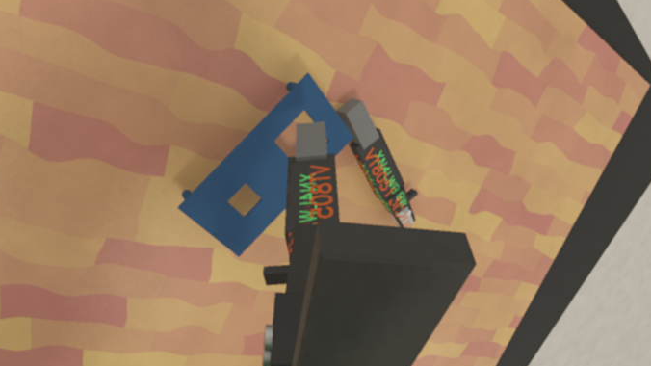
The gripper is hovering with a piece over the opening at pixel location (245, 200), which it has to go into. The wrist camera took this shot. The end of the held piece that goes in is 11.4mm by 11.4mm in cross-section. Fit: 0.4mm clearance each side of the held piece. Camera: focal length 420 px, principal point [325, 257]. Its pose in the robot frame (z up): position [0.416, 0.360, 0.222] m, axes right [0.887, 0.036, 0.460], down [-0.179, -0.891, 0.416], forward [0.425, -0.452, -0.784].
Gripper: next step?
Tilt the piece's back end 23.8 degrees to the right and 20.5 degrees toward the top of the picture, pivoting on its tip. Twist it 29.4 degrees anticlockwise, as seen from its back end. Move the piece 21.8 mm to the left and 34.8 mm toward the bottom of the picture. Then slide it straight in.

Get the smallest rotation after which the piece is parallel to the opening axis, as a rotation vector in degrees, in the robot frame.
[-22, 24, 0]

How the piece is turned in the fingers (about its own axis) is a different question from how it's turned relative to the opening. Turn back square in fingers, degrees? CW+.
+12.6°

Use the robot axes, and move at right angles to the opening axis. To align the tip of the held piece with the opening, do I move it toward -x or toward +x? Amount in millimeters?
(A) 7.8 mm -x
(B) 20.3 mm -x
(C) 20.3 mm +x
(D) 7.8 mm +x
B

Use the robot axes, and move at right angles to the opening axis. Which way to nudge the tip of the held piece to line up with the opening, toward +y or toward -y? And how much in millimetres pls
-y, 35.7 mm

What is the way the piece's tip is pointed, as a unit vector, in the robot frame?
[0.39, 0.37, -0.85]

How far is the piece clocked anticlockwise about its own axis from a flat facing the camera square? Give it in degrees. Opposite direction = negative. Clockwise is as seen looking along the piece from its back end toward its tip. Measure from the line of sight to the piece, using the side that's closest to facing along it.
4.8
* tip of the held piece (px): [312, 134]
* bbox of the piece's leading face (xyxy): [297, 121, 326, 147]
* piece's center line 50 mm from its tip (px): [313, 218]
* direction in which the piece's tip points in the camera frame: [-0.03, -0.75, 0.66]
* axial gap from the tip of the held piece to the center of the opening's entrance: 30.1 mm
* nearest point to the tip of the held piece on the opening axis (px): [267, 222]
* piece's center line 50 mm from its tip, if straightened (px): [380, 164]
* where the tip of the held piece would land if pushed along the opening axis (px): [283, 122]
